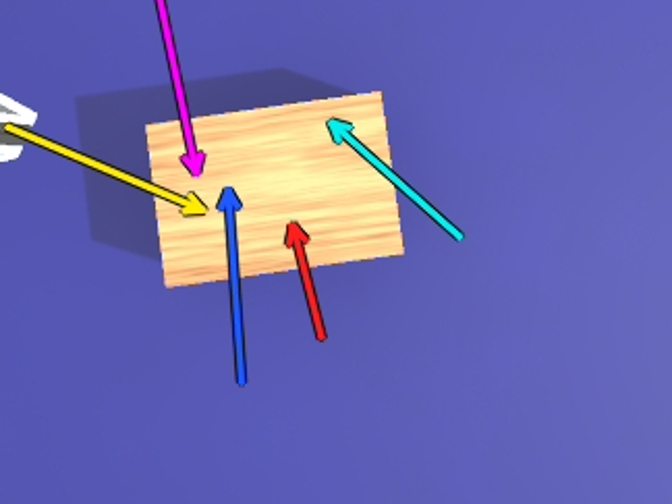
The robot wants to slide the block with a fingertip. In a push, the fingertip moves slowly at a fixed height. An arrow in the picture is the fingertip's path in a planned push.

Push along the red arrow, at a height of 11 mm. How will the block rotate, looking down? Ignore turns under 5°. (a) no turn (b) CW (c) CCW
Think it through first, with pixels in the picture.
The push goes from [321, 337] to [293, 225].
In the picture, it goes mostly up.
The center of mass is at [281, 187].
The push's line passes through the center of mass.
Pushing up, through the center of mass, slides it with almost no turn.
Answer: a
